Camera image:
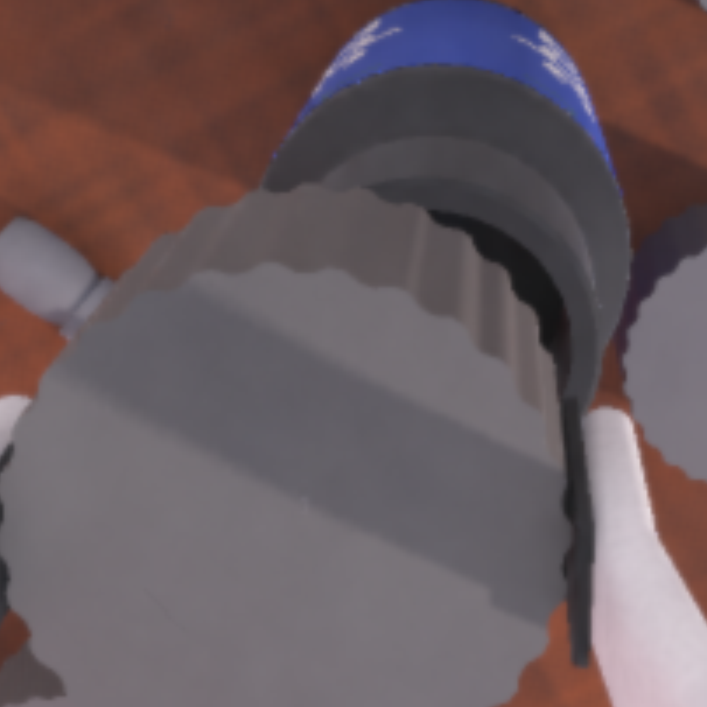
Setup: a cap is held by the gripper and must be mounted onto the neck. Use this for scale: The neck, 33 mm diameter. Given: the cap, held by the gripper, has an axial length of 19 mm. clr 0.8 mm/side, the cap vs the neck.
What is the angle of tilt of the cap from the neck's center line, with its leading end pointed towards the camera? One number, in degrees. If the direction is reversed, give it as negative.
0

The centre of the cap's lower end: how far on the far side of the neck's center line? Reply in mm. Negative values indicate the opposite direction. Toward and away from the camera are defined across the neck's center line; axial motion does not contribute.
2
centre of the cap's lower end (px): [319, 415]
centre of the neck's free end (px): [427, 349]
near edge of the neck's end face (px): [461, 189]
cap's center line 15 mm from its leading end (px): [292, 510]
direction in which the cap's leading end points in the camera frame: [0.00, -0.18, 0.98]
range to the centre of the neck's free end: 12.5 cm
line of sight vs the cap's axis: 27°
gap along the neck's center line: 13 mm
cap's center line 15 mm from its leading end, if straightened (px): [292, 510]
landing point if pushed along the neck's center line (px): [337, 353]
